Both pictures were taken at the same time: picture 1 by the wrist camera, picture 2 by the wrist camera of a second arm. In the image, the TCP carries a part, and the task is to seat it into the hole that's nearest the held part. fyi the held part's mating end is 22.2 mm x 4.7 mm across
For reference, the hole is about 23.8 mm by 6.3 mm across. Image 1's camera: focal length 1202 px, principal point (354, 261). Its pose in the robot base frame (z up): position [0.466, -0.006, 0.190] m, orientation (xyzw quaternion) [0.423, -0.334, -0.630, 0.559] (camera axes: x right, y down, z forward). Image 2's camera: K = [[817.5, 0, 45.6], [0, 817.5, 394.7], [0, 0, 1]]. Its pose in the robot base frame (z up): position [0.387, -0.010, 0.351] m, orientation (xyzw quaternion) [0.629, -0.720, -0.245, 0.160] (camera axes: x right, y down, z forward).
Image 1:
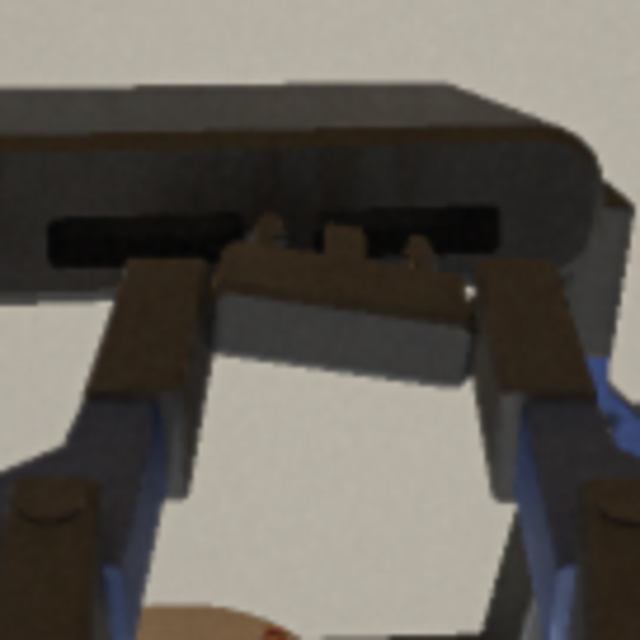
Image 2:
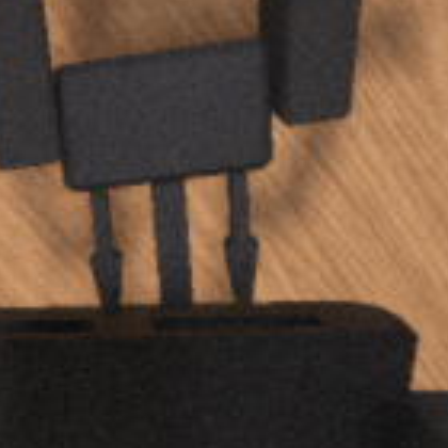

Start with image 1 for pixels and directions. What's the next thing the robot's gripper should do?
Swing the part's rear end 8° right and 4° toward the top of the picture, pivoting on its leading end. Roll it 9° counterclockwise, as seen from its rear end. Shift the part 8.7 mm right and 0.6 mm toward the top of the picture. Then push it straight in.

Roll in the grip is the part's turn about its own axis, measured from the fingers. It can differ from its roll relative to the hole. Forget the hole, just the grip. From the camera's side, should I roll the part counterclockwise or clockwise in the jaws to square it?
counterclockwise

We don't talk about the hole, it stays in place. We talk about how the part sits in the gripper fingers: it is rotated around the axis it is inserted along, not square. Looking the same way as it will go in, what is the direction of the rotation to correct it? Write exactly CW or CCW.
CCW
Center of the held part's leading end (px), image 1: (341, 243)
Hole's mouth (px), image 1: (408, 232)
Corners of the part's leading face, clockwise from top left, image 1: (262, 212), (426, 237), (419, 274), (257, 250)
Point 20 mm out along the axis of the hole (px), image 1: (443, 269)
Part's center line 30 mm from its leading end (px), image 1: (341, 330)
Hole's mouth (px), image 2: (236, 322)
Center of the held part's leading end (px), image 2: (176, 305)
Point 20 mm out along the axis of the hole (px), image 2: (248, 174)
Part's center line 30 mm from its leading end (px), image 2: (158, 73)
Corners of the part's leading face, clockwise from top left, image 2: (104, 306), (248, 291), (253, 303), (103, 318)
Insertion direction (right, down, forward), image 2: [0.01, 0.93, 0.36]
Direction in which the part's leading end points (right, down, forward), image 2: [0.14, 0.90, 0.42]
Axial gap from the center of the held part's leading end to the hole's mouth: 2.8 mm
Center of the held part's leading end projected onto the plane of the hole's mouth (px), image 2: (175, 324)
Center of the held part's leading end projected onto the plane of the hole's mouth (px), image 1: (338, 238)

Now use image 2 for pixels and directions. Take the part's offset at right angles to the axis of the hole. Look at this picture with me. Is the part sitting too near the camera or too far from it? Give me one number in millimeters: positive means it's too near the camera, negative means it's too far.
+2.8 mm

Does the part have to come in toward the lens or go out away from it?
out

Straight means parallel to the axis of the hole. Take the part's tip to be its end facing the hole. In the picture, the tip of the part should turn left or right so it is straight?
left

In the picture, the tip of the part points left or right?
right
